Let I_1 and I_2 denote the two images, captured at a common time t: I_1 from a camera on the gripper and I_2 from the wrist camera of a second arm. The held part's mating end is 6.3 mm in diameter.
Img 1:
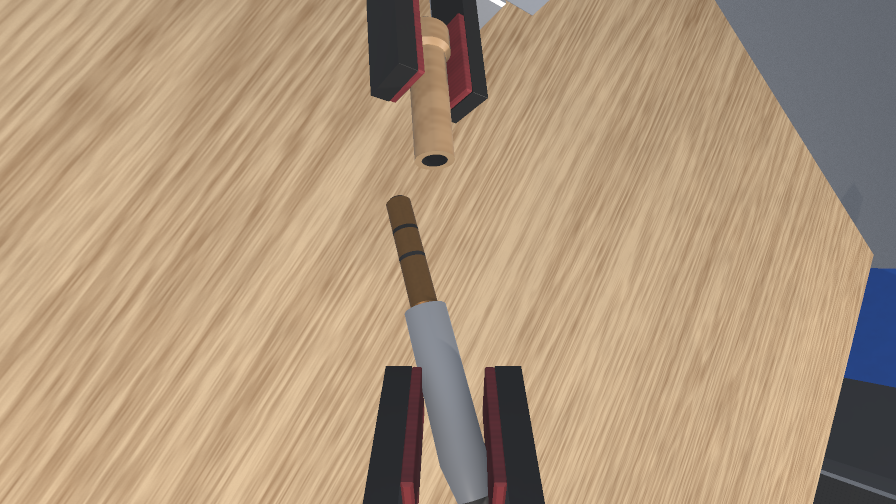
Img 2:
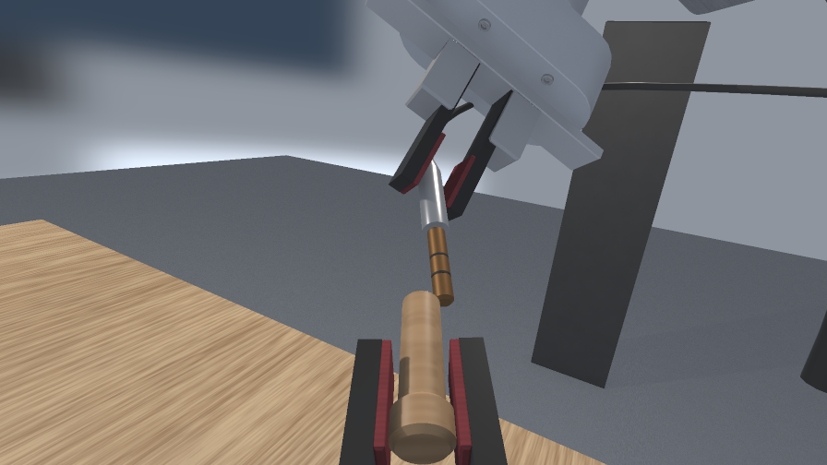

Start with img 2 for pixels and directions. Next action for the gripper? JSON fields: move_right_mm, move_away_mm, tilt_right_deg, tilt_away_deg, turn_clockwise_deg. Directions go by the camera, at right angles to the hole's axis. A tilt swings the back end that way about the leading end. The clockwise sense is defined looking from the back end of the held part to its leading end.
{"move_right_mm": -6.7, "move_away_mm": -8.0, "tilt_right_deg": 2, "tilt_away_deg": 14, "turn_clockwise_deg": 0}
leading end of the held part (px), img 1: (397,200)
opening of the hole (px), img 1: (434,160)
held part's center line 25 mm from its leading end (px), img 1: (420,289)
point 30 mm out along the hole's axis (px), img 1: (443,274)
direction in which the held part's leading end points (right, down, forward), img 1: [-0.26, -0.88, 0.41]
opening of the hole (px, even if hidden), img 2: (421,305)
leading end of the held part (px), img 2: (444,302)
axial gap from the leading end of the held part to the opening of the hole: 9.2 mm
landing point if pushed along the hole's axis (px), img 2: (445,325)
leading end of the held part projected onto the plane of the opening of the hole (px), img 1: (395,167)
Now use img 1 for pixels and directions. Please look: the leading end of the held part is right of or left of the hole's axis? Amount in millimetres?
10.1 mm left
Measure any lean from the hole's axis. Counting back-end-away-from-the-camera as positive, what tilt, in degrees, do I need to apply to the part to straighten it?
10 degrees
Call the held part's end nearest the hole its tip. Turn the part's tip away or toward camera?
toward
